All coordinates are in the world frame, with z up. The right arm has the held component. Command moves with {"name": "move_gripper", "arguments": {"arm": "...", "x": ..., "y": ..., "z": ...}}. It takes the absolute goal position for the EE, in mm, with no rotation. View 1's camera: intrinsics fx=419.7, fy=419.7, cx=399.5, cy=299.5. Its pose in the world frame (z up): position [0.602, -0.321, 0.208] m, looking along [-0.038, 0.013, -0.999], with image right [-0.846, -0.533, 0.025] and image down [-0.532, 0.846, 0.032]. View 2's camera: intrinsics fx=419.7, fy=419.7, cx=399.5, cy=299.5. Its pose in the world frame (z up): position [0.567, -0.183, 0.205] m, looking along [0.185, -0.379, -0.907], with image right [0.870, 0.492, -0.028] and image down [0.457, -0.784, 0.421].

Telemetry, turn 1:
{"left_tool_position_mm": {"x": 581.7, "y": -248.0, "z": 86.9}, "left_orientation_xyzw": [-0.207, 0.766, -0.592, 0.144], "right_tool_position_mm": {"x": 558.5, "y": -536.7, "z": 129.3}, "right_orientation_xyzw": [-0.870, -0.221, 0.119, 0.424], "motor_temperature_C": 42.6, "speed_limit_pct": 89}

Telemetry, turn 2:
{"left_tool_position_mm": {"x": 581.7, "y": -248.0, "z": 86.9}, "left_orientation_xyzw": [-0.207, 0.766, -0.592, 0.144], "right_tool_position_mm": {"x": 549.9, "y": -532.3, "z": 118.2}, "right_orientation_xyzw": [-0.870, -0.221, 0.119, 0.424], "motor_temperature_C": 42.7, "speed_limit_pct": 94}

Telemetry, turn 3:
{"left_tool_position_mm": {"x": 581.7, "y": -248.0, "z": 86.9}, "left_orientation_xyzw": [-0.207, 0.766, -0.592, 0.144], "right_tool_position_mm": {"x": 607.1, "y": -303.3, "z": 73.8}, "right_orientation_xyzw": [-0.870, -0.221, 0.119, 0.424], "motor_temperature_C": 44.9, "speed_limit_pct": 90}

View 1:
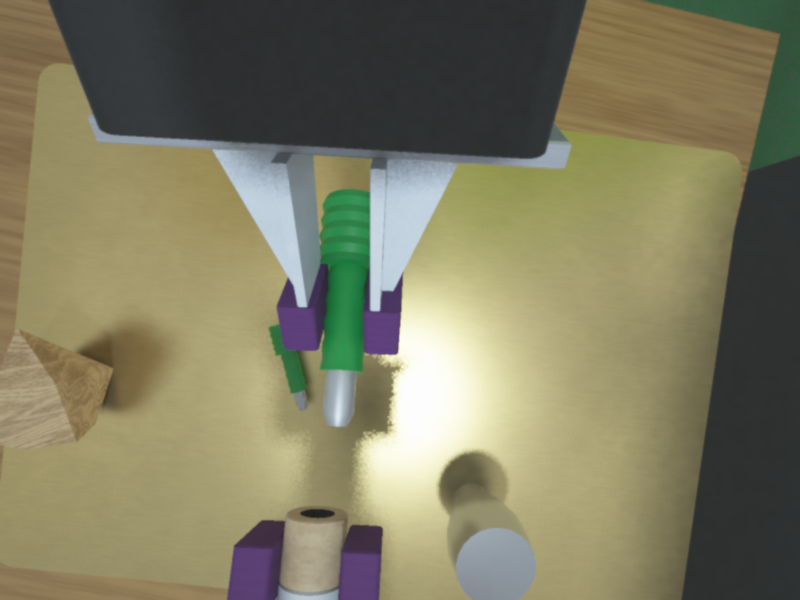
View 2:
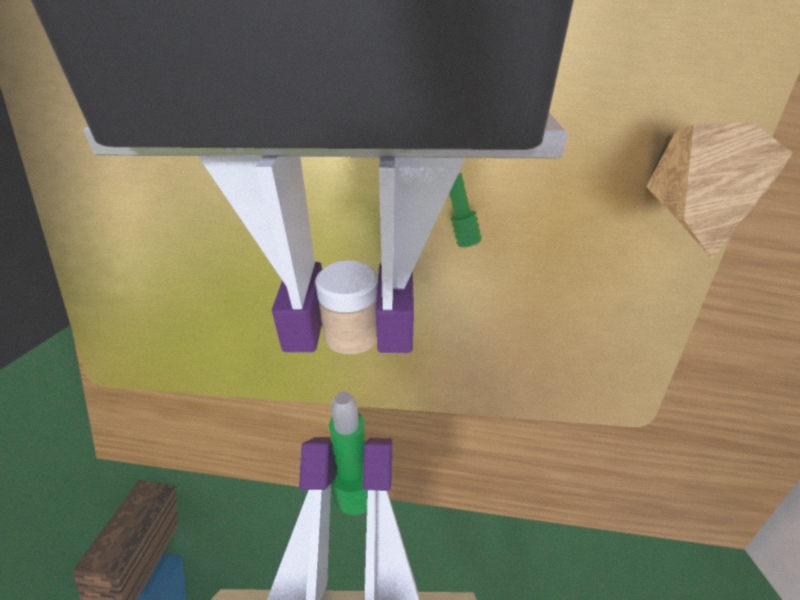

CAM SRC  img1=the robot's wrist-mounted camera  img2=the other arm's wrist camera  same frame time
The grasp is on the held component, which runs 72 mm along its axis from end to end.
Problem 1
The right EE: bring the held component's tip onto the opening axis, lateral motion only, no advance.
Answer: {"name": "move_gripper", "arguments": {"arm": "right", "x": 610.1, "y": -299.8, "z": 67.7}}

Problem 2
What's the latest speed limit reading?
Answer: 90%

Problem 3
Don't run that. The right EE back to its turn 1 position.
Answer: {"name": "move_gripper", "arguments": {"arm": "right", "x": 558.5, "y": -536.7, "z": 129.3}}
